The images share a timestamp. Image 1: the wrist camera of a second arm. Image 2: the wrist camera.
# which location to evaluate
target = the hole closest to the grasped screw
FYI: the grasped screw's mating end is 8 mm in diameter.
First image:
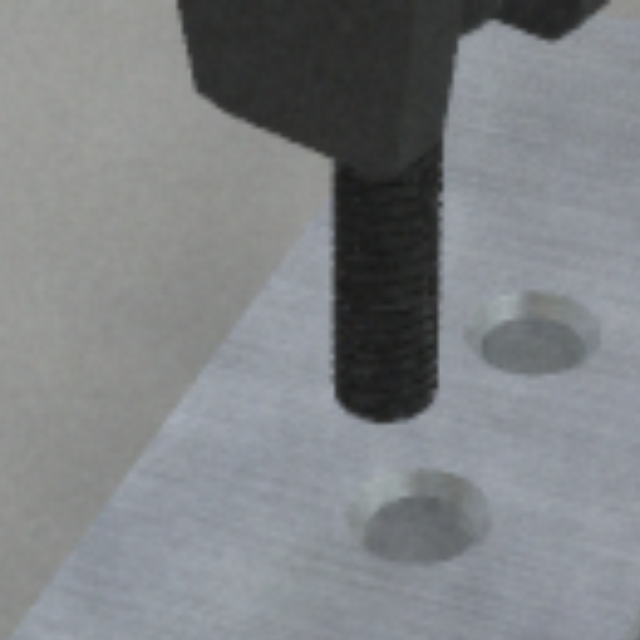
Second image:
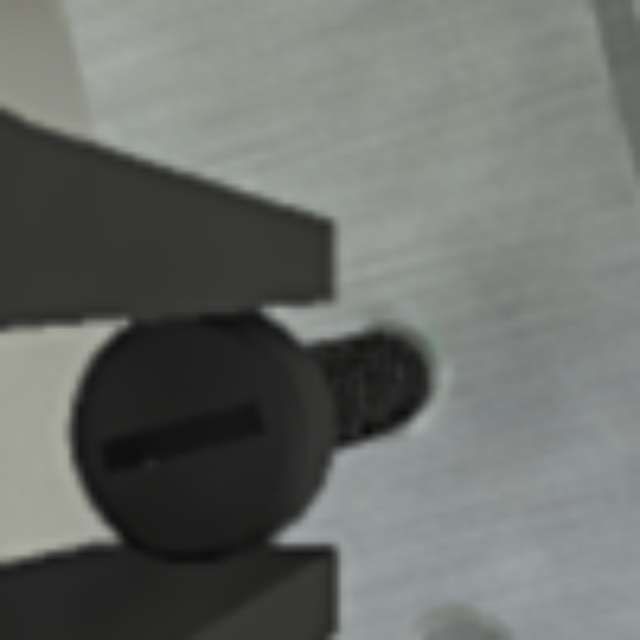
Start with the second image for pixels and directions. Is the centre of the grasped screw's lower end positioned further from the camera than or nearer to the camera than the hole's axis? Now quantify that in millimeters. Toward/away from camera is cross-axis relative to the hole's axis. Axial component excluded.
3.4 mm nearer

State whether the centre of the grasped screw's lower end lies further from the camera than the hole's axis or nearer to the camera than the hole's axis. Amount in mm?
3.4 mm nearer
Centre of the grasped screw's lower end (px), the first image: (385, 393)
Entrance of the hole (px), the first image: (420, 515)
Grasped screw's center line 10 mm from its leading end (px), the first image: (386, 276)
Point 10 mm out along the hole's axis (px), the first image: (422, 409)
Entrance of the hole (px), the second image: (383, 373)
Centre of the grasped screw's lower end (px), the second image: (382, 380)
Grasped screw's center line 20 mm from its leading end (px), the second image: (286, 407)
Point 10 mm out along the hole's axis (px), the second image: (340, 382)
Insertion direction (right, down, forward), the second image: [0.24, -0.01, 0.97]
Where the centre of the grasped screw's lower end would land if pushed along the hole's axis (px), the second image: (423, 372)
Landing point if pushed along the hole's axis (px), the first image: (384, 500)
